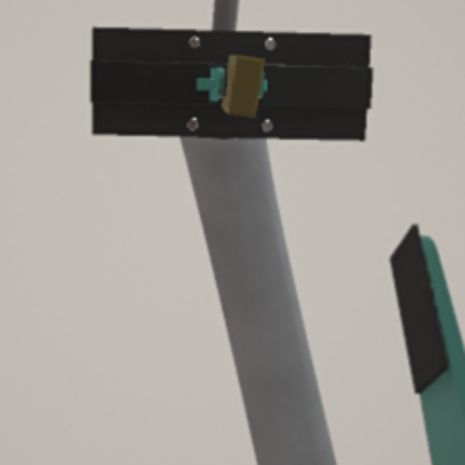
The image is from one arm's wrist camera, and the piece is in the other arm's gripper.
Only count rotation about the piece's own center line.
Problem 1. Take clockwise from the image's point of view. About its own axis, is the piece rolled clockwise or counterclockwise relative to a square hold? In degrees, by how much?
clockwise, 7 degrees

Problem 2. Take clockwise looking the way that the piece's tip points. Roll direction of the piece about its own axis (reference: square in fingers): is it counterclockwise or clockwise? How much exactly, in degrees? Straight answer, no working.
counterclockwise, 7 degrees

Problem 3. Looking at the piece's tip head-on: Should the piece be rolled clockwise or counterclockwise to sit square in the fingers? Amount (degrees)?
counterclockwise, 7 degrees

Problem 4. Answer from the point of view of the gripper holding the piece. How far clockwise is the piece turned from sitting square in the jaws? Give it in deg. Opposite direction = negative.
-7
